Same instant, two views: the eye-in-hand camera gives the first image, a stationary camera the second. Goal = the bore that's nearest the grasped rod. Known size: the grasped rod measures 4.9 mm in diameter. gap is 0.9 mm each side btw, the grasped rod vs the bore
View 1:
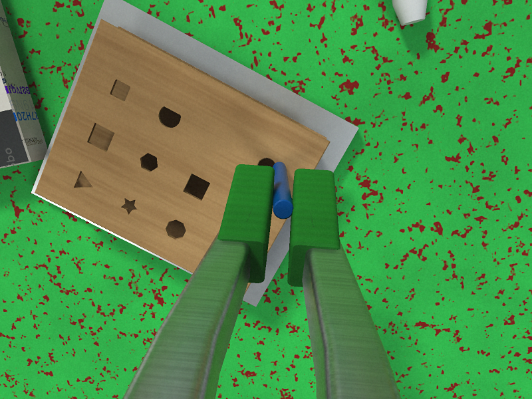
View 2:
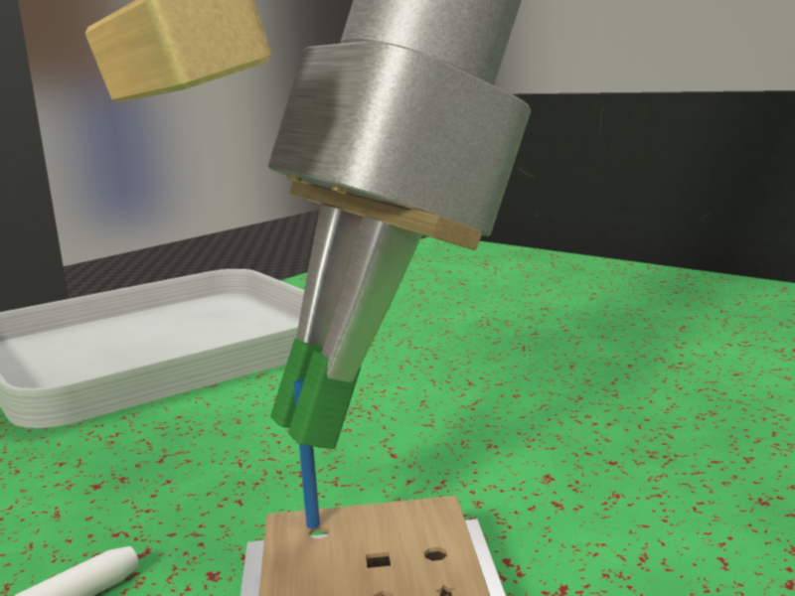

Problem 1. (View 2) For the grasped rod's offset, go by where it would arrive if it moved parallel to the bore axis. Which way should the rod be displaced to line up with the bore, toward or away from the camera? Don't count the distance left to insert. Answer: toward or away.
toward
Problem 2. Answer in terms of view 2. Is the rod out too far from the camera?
Yes
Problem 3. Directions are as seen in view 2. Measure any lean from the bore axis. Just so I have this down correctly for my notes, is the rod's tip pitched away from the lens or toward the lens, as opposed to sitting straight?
Toward
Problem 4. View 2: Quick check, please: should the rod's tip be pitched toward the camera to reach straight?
No
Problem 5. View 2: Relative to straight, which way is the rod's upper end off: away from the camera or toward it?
Its upper end is off away from the camera.
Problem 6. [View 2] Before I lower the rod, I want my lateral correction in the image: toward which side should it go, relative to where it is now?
The right.
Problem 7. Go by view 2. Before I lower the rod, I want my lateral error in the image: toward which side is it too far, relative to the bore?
The left.
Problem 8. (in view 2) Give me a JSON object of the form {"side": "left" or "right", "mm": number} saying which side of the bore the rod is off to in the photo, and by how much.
{"side": "left", "mm": 1.8}
